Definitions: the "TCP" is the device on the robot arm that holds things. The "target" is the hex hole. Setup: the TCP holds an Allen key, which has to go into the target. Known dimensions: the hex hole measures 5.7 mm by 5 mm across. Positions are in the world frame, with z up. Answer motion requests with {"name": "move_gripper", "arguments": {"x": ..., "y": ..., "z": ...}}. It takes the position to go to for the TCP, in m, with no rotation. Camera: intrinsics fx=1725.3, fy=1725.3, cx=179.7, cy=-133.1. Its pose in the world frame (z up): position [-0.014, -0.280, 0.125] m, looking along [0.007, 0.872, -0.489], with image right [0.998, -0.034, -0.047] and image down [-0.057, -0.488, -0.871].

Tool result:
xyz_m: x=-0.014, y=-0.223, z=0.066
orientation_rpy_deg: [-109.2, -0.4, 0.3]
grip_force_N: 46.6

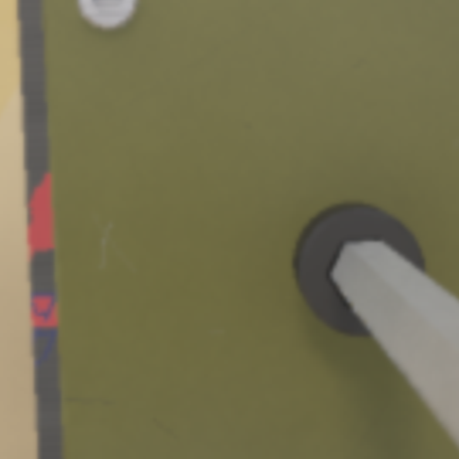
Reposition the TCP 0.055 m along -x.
{"name": "move_gripper", "arguments": {"x": -0.069, "y": -0.223, "z": 0.066}}
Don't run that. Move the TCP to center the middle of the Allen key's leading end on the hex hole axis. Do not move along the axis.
{"name": "move_gripper", "arguments": {"x": -0.014, "y": -0.223, "z": 0.066}}
